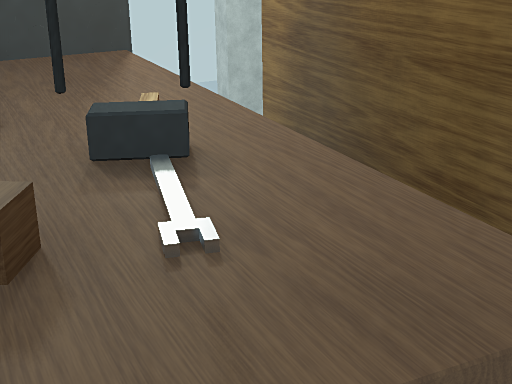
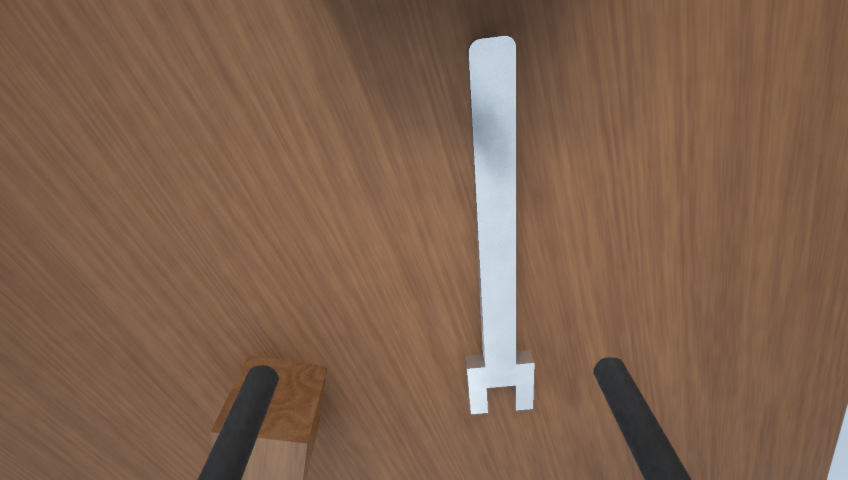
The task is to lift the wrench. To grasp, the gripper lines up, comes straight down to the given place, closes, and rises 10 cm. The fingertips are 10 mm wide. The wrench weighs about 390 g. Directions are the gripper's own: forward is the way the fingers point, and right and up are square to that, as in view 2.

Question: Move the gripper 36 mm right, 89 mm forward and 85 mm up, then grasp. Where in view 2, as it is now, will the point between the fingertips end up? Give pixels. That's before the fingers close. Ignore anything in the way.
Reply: (516, 37)

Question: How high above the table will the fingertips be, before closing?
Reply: 6 mm

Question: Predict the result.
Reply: It slips out of the fingers as they lift.

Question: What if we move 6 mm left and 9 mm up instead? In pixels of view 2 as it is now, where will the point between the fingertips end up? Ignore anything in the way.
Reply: (414, 347)

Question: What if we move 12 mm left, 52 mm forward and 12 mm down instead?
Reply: (403, 295)

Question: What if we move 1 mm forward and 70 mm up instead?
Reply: (434, 141)

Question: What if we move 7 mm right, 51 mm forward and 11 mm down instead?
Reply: (448, 294)
